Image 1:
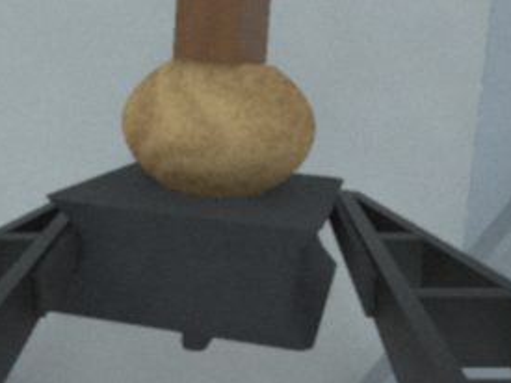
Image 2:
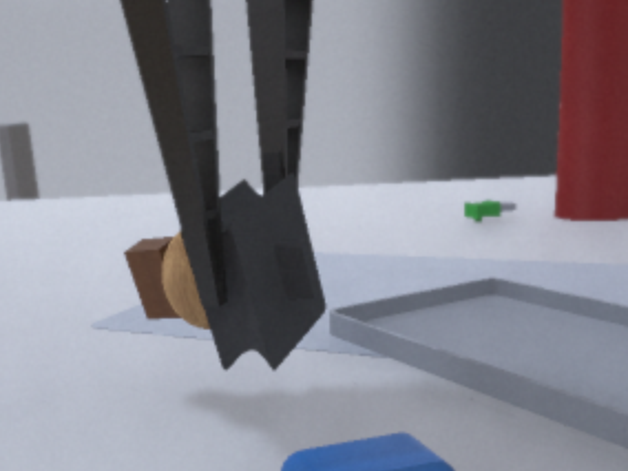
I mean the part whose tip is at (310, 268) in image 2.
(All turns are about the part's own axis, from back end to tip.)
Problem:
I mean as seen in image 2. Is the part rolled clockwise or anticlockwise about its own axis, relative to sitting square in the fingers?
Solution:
anticlockwise
